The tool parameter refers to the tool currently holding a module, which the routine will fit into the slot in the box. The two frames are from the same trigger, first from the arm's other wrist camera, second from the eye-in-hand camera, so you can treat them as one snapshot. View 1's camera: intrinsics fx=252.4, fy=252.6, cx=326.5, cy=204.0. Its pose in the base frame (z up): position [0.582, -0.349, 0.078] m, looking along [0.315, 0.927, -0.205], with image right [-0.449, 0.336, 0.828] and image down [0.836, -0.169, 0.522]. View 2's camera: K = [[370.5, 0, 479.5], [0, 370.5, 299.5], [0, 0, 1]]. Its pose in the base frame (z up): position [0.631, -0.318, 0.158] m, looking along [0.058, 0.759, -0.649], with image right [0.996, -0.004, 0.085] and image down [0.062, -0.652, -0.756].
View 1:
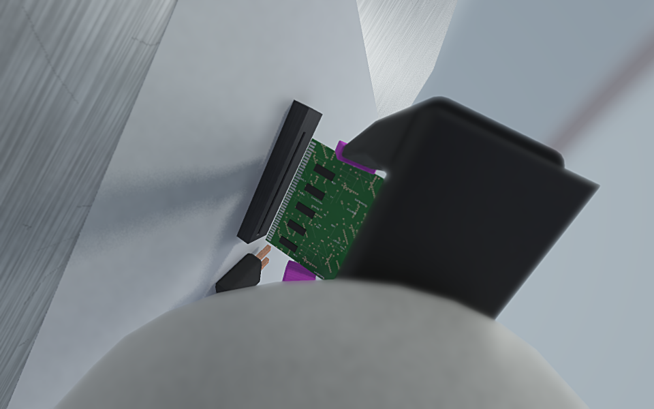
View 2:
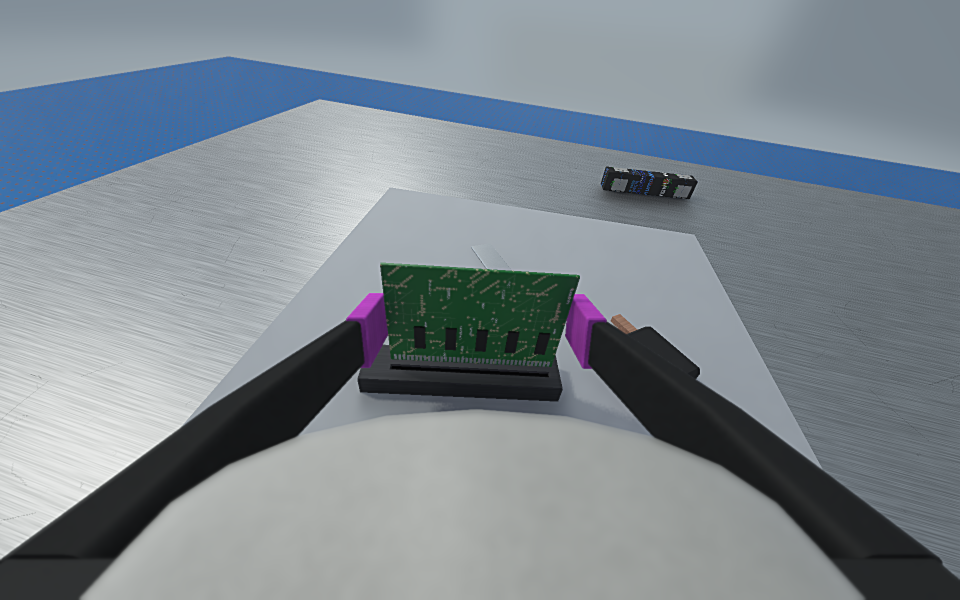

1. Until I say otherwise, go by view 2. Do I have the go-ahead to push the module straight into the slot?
Yes. It's lined up and straight, so guide it straight in.
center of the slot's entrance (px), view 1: [279, 187]
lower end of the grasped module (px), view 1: [287, 192]
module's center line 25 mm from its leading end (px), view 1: [318, 212]
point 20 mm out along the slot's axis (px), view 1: [303, 203]
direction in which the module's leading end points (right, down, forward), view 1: [-0.83, -0.52, 0.21]
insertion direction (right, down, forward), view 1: [-0.83, -0.52, 0.21]
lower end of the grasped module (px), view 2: [472, 362]
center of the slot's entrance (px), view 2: [471, 370]
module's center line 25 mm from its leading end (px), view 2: [475, 325]
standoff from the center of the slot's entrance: 6.6 mm
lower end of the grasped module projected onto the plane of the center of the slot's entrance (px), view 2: [471, 370]
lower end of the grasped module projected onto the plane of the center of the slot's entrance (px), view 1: [279, 187]
